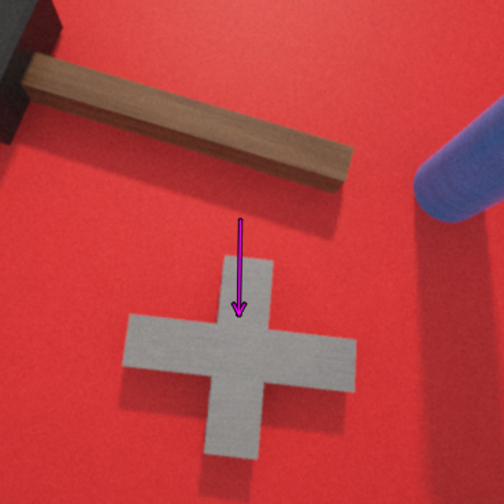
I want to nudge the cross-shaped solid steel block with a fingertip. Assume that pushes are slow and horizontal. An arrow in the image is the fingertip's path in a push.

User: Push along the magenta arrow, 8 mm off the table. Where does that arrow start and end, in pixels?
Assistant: From [240, 219] to [238, 314]

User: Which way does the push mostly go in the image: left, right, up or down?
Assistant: down

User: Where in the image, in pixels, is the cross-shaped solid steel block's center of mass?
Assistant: [239, 352]

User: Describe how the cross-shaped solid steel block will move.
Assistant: It slides along with almost no turn.
